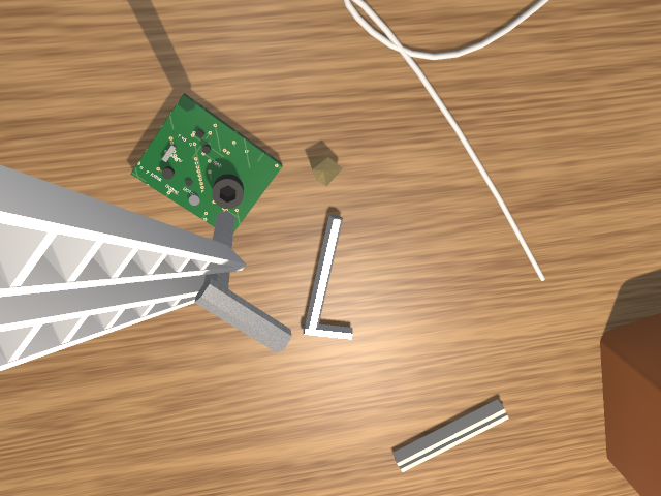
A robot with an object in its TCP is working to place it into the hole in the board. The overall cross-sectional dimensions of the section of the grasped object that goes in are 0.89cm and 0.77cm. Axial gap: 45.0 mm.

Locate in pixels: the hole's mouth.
(227, 194)
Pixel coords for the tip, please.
(225, 219)
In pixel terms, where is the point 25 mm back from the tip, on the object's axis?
(222, 238)
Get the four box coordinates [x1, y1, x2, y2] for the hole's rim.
[219, 185, 236, 202]
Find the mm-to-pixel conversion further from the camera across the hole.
1.8
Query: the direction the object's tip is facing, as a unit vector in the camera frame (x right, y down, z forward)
[-0.15, -0.36, 0.92]
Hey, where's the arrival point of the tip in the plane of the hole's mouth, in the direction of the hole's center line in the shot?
(228, 192)
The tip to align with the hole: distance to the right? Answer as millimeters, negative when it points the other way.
-0.5
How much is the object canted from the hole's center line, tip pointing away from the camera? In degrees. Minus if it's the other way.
0
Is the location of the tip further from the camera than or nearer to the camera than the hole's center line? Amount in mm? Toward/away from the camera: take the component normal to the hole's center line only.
0.8 mm nearer
